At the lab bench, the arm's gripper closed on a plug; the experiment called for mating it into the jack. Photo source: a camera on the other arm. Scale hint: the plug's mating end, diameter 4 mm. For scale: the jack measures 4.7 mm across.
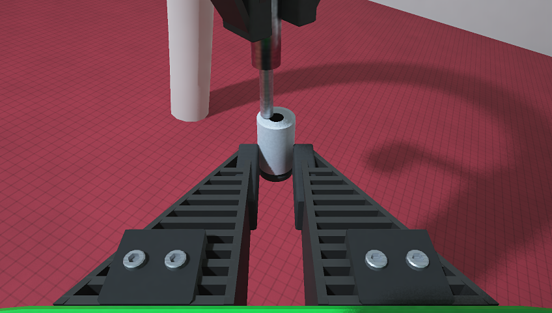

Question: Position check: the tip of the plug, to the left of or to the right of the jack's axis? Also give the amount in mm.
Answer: Left, 2.9 mm
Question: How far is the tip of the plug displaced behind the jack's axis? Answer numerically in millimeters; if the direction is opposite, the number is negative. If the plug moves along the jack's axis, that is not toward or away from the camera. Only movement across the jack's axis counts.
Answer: 0.6
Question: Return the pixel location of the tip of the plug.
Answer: (266, 116)
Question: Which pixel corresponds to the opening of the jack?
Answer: (276, 117)
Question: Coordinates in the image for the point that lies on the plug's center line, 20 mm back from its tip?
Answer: (266, 56)
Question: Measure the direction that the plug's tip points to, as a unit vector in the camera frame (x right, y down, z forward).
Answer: [-0.01, 0.75, 0.67]
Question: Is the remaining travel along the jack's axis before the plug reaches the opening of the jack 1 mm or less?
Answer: Yes
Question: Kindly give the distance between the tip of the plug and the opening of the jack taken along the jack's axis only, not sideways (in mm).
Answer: 0.1 mm
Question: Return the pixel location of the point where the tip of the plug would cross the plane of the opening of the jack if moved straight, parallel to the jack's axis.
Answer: (266, 116)
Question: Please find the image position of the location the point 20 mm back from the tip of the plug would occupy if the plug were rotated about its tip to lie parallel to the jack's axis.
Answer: (266, 56)
